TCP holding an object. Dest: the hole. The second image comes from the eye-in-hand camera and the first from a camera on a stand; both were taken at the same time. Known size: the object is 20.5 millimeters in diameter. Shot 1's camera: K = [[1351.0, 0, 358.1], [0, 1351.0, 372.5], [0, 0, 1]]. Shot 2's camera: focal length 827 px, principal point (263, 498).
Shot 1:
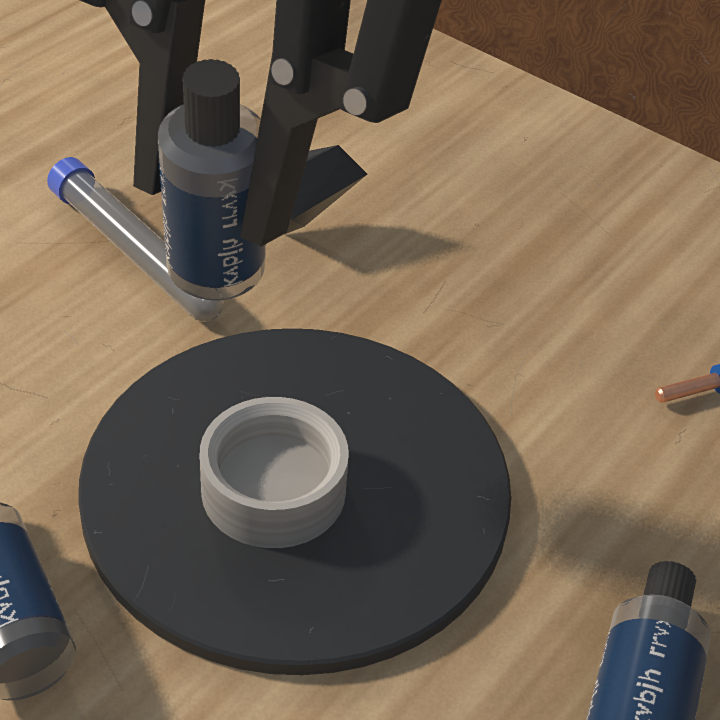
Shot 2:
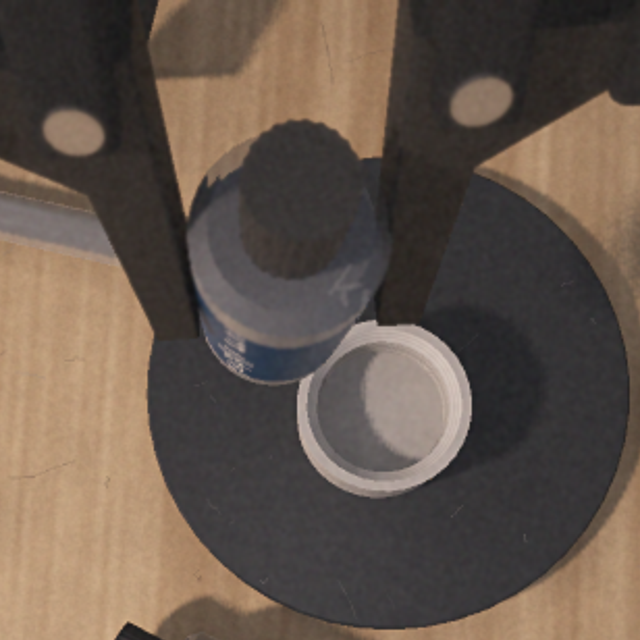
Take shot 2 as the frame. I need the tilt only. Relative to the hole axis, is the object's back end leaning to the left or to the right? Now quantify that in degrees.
Right, 5 degrees
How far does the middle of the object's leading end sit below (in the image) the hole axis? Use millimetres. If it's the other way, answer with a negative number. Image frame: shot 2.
-5
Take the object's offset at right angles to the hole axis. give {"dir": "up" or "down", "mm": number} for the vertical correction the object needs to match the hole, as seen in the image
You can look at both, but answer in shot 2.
{"dir": "down", "mm": 5}
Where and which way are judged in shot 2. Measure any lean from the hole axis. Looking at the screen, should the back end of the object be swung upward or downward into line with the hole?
upward
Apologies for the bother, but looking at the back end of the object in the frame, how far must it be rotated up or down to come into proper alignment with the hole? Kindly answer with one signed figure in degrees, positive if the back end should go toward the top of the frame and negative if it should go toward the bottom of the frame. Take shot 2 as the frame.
+5°
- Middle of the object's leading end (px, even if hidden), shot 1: (216, 269)
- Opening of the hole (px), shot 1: (274, 451)
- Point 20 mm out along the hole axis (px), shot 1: (275, 389)
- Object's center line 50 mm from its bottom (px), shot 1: (211, 86)
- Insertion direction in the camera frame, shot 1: [-0.05, 0.69, 0.72]
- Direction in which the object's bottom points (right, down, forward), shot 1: [-0.07, 0.60, 0.80]
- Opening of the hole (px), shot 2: (384, 404)
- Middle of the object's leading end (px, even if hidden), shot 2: (272, 316)
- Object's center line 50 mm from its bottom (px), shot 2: (299, 189)
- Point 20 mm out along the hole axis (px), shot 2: (395, 380)
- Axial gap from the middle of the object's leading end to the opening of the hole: 40 mm
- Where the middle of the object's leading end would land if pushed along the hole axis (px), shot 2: (279, 379)
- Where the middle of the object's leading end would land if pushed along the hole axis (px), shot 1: (219, 397)
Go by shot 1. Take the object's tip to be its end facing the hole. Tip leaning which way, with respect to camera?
Away from the camera.
